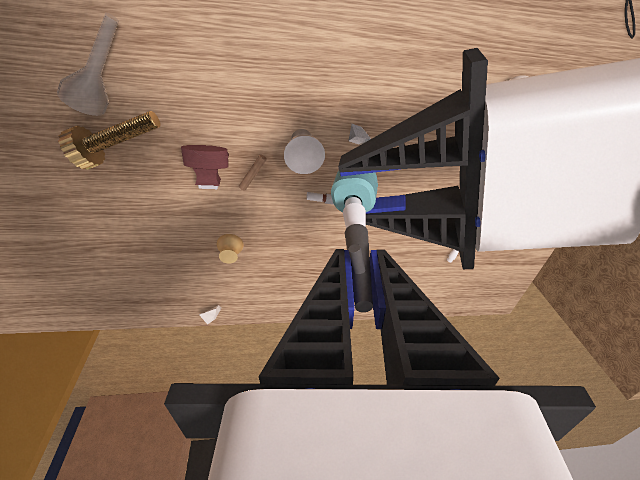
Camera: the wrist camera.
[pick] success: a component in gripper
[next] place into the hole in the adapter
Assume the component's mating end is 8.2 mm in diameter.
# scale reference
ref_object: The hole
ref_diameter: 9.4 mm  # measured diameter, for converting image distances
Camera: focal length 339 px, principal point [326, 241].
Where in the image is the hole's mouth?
[353, 202]

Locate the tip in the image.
[353, 203]

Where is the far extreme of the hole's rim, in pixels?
[351, 210]

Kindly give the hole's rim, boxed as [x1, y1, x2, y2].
[344, 194, 362, 210]

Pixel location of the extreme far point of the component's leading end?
[351, 210]

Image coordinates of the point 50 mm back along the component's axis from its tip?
[360, 276]

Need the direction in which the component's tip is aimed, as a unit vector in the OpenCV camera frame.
[0.00, -0.64, 0.77]

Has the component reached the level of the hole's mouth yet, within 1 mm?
Yes

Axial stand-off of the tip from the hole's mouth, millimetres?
0.9 mm

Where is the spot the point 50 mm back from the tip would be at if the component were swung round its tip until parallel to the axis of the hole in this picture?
[334, 275]

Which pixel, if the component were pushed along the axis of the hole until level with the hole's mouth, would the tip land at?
[353, 202]

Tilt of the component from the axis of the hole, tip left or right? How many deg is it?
Left, 11 degrees

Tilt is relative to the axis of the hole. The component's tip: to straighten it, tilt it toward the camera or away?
Toward, by 3°.
